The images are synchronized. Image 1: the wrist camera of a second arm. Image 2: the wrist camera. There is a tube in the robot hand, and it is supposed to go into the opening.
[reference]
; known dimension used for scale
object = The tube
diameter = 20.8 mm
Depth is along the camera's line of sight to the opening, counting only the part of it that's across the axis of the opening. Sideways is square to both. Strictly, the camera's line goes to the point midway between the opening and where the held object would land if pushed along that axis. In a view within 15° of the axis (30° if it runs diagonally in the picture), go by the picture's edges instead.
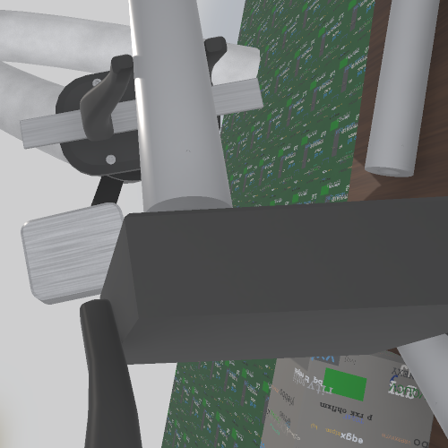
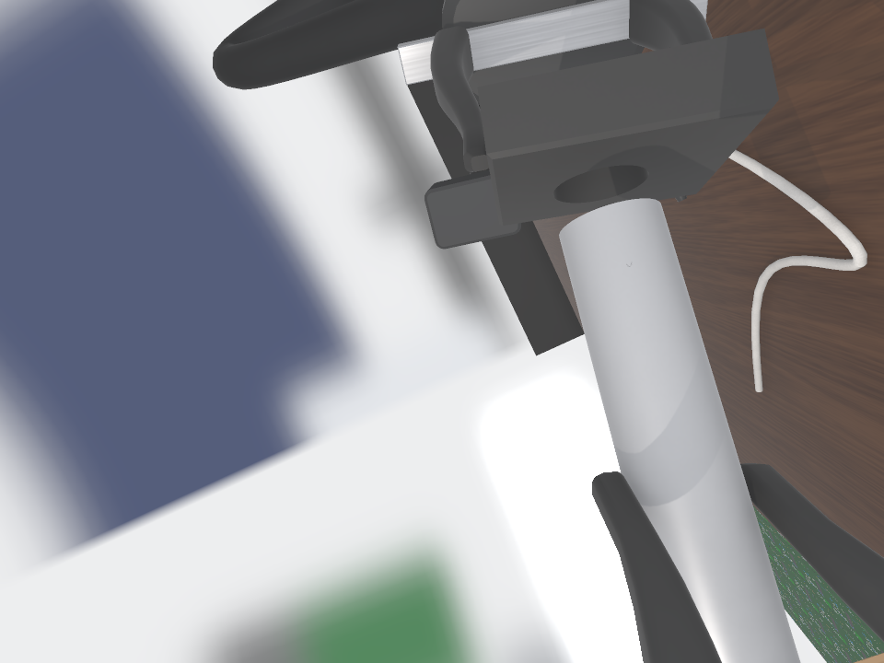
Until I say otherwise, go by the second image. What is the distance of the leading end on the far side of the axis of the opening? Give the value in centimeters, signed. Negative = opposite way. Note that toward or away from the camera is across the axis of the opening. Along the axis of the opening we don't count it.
-2.41
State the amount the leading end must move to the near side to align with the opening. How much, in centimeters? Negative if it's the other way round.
-2.41
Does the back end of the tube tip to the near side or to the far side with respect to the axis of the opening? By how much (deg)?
2.4 degrees to the near side
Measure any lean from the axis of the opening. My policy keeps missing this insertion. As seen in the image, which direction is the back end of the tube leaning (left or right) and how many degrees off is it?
Right, 6.0 degrees
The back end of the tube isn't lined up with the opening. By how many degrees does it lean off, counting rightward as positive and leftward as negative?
+6.0°
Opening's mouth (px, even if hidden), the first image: (253, 248)
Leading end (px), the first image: (187, 216)
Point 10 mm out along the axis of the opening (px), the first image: (240, 199)
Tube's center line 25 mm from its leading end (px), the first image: (177, 132)
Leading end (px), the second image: (608, 222)
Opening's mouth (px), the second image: (599, 185)
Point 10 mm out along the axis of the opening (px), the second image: (605, 223)
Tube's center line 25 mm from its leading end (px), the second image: (641, 338)
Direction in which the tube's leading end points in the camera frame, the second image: [-0.20, -0.96, 0.19]
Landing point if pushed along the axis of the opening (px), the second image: (596, 147)
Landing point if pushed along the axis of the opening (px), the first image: (201, 283)
